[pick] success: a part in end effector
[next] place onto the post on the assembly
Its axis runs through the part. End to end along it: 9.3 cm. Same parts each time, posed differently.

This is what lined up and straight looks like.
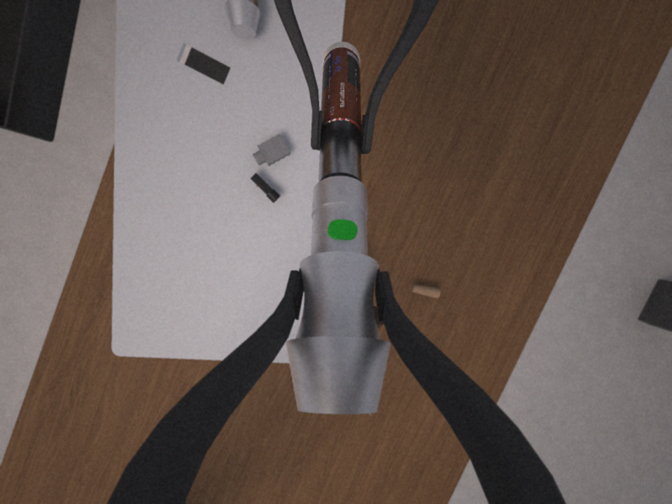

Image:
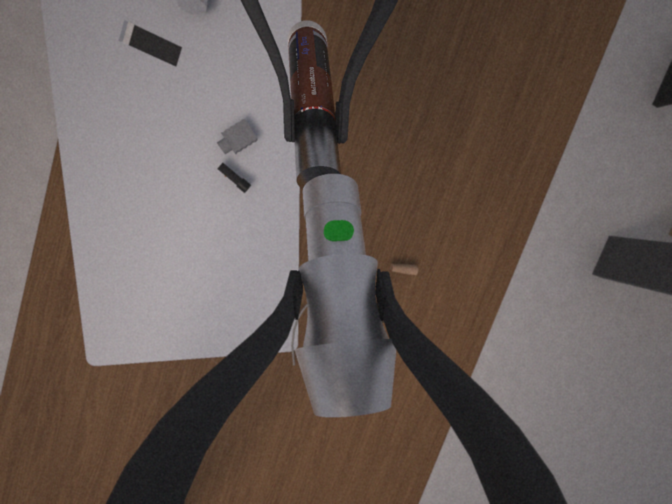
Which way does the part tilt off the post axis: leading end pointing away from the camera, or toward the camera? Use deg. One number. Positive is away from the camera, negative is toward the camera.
0
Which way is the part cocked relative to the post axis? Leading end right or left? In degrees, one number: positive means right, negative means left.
0
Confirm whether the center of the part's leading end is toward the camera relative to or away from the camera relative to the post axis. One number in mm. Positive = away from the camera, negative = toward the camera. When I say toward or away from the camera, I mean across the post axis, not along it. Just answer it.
2.1
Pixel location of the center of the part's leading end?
(330, 190)
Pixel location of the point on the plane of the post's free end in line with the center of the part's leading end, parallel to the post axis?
(329, 181)
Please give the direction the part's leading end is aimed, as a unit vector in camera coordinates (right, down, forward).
[-0.09, -0.93, 0.35]
